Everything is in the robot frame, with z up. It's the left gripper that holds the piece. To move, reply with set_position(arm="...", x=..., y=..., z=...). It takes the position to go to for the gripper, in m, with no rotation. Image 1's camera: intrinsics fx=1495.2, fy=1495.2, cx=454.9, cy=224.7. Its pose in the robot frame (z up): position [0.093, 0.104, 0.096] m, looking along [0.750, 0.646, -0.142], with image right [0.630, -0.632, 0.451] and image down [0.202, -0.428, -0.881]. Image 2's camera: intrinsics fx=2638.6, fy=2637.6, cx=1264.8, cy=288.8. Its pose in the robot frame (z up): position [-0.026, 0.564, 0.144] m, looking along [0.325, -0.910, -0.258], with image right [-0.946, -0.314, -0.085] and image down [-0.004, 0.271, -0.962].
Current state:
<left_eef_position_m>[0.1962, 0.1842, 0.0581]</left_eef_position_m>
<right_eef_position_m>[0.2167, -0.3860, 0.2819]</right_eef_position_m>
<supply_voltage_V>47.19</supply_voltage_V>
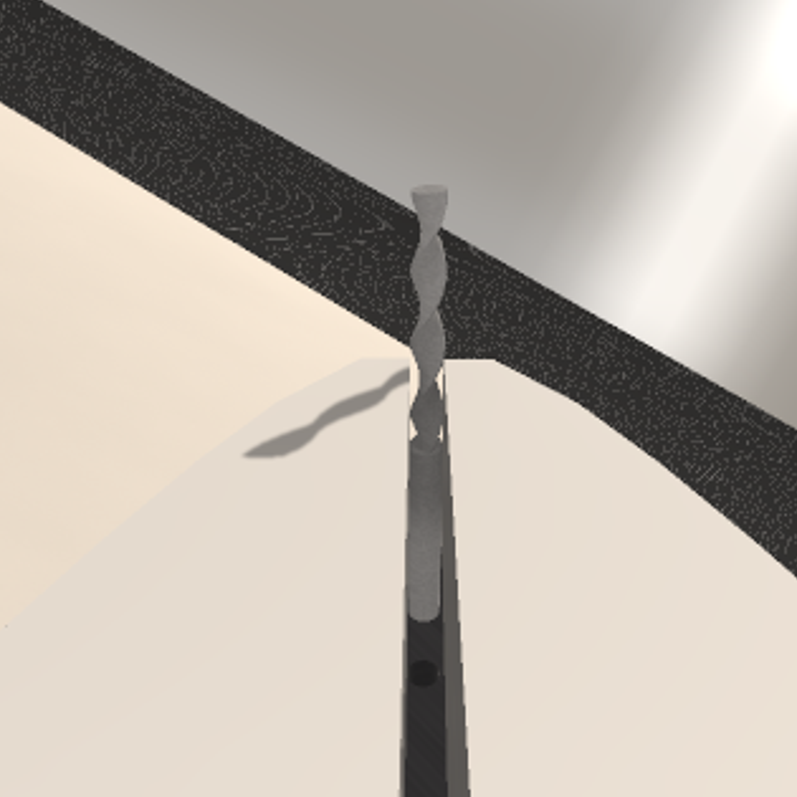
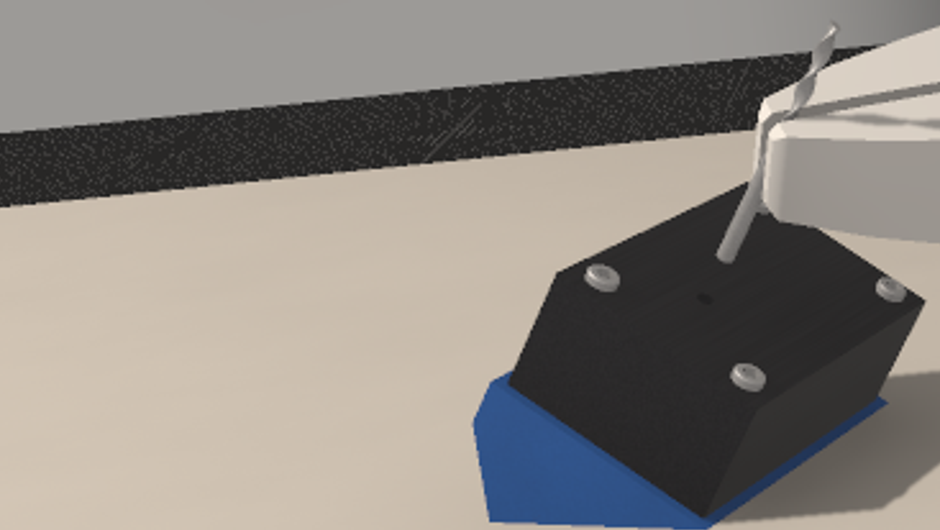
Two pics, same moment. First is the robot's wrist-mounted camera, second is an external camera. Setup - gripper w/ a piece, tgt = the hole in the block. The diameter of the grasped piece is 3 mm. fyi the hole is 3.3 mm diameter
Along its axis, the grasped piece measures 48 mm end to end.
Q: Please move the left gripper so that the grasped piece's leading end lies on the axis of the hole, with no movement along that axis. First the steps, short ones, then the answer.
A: Now at [0.1962, 0.1842, 0.0581]
Move by [-0.0001, -0.0001, 0.0000]
x: 0.1962 - 0.0001 = 0.1961
y: 0.1842 - 0.0001 = 0.1841
z: 0.0581 + 0.0000 = 0.0581
=> set_position(arm="left", x=0.1961, y=0.1841, z=0.0581)
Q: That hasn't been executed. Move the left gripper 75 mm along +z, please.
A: set_position(arm="left", x=0.1962, y=0.1842, z=0.1331)
